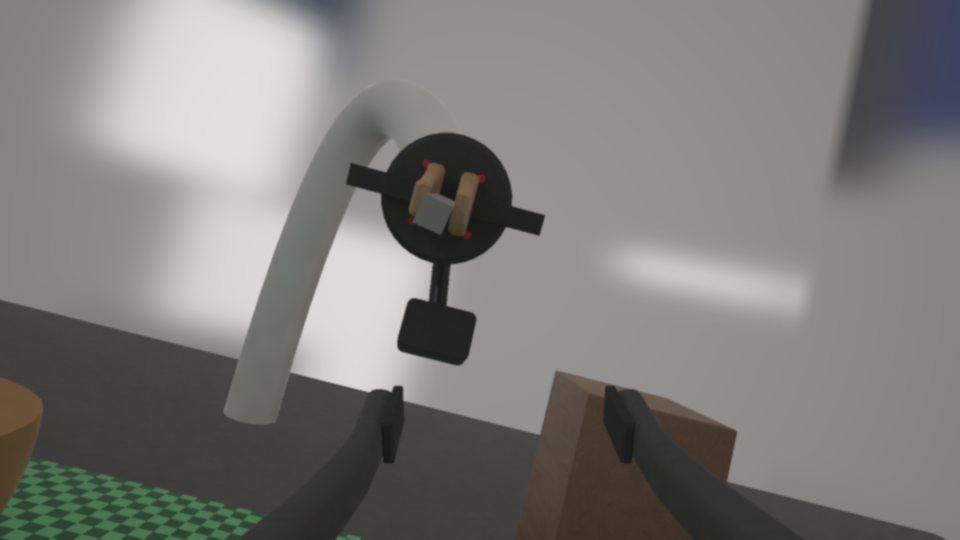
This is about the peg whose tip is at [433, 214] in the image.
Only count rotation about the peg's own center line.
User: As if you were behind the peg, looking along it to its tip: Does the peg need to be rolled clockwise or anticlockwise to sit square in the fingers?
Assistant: clockwise

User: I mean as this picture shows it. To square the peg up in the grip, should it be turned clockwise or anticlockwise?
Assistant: anticlockwise

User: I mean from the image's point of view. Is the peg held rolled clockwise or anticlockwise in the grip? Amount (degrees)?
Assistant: clockwise, 10°
